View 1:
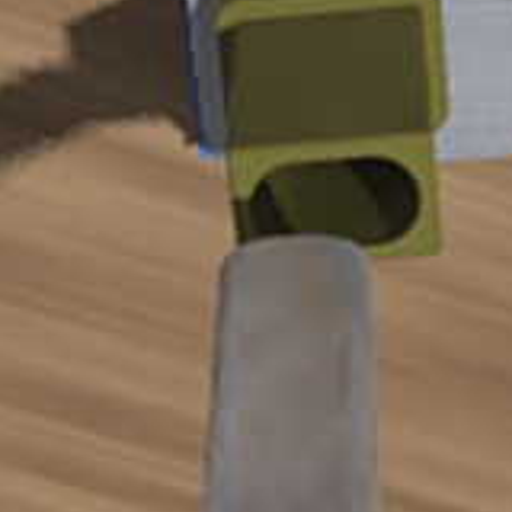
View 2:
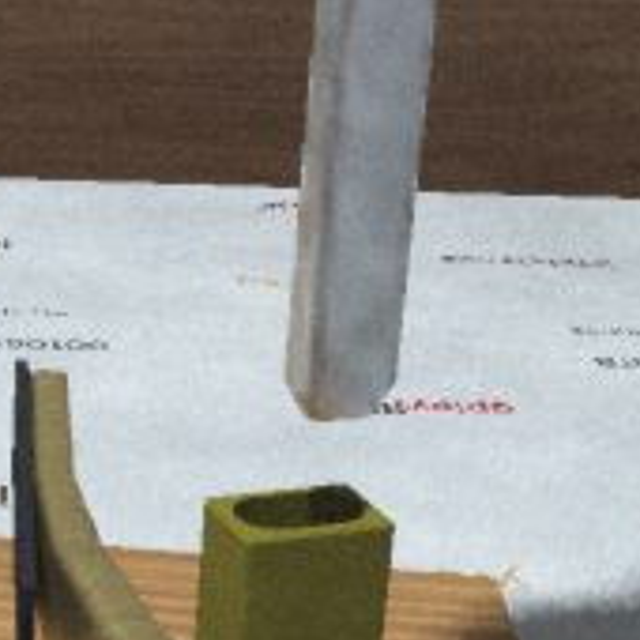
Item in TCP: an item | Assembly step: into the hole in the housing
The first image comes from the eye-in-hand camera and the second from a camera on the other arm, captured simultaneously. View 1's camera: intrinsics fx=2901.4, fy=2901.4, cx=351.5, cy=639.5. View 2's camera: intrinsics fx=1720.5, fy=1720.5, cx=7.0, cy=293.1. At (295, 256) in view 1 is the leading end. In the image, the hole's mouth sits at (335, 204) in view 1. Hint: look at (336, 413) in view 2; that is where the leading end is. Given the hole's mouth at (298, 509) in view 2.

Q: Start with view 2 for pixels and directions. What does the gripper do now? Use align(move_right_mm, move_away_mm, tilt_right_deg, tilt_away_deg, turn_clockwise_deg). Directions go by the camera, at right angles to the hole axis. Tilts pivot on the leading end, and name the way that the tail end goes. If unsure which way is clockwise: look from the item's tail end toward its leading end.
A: align(-3.2, -1.6, 0, 0, -2)

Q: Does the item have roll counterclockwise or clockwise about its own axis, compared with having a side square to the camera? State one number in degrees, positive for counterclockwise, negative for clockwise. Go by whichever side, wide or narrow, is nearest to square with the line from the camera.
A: 29
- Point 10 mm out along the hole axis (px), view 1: (335, 248)
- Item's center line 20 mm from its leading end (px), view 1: (293, 354)
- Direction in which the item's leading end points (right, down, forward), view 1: [-0.01, -0.51, 0.86]
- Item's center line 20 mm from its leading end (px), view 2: (353, 243)
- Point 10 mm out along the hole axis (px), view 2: (306, 428)
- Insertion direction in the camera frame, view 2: [-0.03, 0.95, 0.30]
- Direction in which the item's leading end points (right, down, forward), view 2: [-0.03, 0.95, 0.30]
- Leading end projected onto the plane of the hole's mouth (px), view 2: (327, 507)
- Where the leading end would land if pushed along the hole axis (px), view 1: (296, 205)
